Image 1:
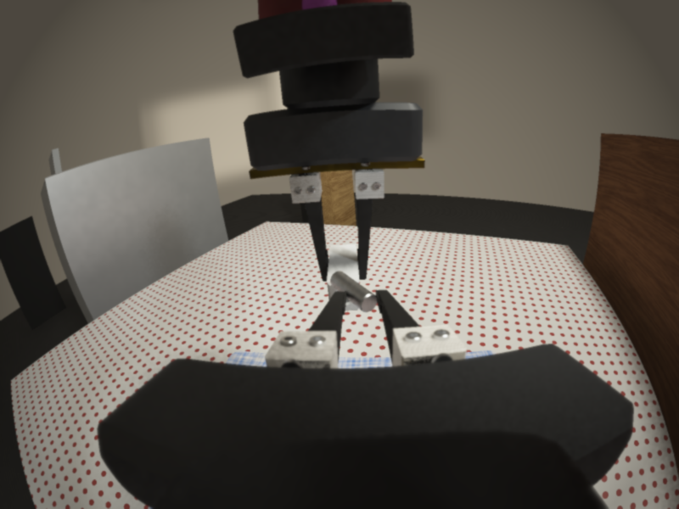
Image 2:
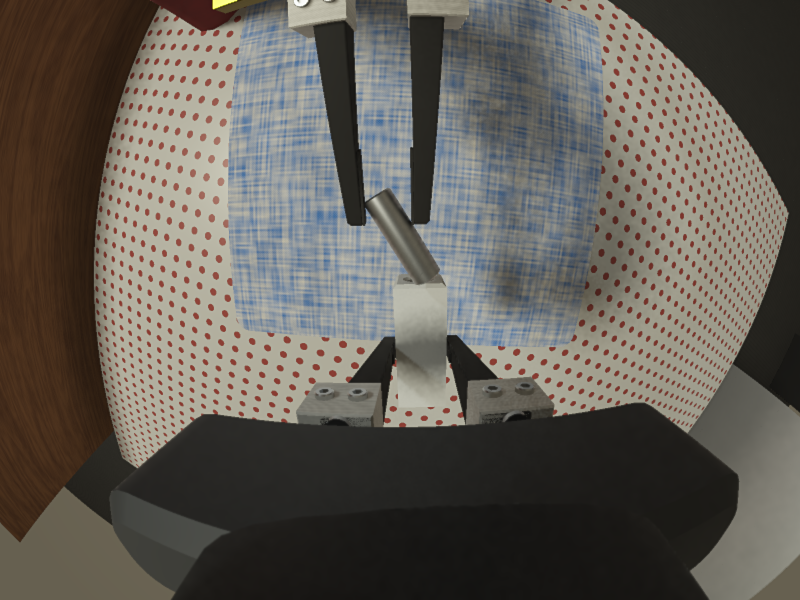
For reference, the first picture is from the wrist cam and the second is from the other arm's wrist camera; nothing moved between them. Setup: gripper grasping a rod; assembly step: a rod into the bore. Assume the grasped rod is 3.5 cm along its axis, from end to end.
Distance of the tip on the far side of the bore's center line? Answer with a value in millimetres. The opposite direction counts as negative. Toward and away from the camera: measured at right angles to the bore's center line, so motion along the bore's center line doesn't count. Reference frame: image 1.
-17.0
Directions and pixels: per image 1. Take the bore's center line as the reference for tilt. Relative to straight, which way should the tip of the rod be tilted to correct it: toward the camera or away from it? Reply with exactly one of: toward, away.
toward
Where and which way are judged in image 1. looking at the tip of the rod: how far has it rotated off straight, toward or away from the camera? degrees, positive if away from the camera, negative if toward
+9°
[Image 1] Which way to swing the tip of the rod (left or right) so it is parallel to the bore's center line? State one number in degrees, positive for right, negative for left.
29
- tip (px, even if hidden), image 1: (337, 278)
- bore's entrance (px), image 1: (344, 297)
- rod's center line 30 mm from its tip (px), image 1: (363, 299)
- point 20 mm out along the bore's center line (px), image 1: (344, 316)
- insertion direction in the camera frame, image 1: [0.01, -0.47, 0.88]
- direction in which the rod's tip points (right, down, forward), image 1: [-0.47, -0.29, 0.83]
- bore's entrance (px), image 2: (418, 278)
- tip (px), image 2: (427, 277)
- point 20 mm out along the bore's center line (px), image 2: (417, 231)
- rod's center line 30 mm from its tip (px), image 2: (384, 207)
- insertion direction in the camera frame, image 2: [0.04, 0.96, 0.26]
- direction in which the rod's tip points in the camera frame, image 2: [0.53, 0.80, 0.29]
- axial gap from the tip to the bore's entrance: 3.8 mm
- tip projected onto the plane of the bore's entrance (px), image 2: (428, 287)
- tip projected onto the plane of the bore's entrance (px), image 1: (337, 275)
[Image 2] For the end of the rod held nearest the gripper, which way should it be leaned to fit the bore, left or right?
right
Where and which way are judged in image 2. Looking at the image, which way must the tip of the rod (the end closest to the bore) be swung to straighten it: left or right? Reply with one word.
left
